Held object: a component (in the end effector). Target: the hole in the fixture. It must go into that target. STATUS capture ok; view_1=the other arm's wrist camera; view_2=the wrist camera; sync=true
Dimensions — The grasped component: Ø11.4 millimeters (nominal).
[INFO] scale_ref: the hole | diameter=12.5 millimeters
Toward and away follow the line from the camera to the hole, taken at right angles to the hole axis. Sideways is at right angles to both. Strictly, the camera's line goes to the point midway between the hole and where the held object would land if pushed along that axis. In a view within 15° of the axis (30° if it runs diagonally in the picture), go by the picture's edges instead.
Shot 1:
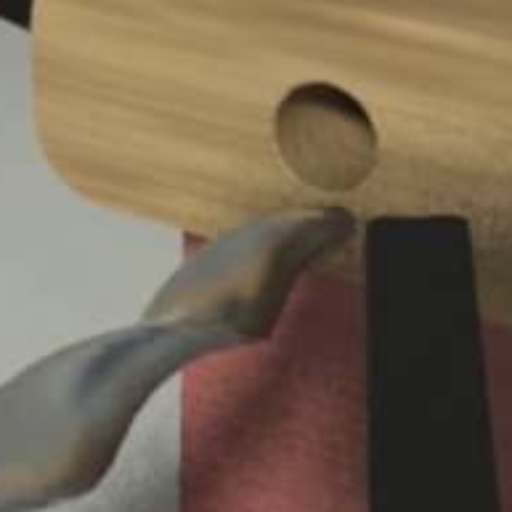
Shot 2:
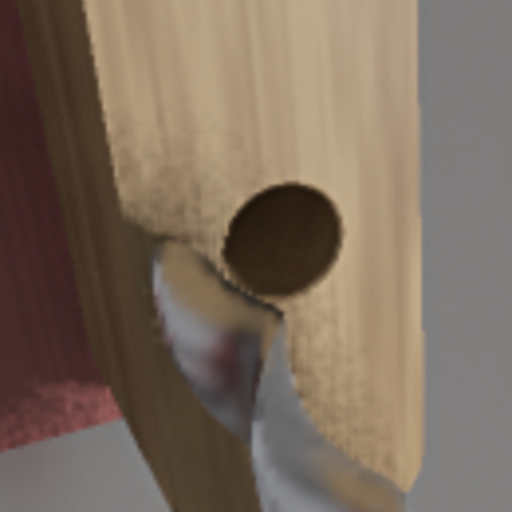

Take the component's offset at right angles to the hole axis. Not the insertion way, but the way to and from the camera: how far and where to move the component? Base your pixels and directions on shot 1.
6.9 mm closer to the camera
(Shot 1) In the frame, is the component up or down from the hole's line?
It's down from the line in the frame.
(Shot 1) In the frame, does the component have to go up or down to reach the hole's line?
It has to go up in the frame.
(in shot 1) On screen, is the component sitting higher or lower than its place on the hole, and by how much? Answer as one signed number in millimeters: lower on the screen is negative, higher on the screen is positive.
-7.5 mm
